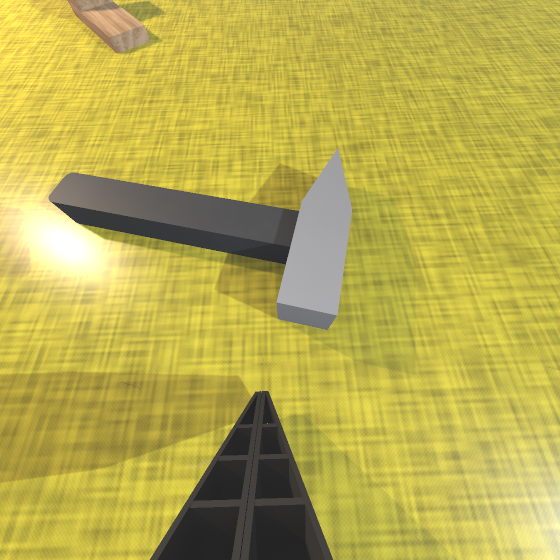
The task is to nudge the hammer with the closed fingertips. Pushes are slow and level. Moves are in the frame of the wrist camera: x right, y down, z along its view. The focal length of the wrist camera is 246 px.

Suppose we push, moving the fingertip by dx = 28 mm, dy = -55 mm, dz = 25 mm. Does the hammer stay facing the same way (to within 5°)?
No.

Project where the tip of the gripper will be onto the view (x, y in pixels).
(316, 283)

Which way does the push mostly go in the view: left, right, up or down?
up
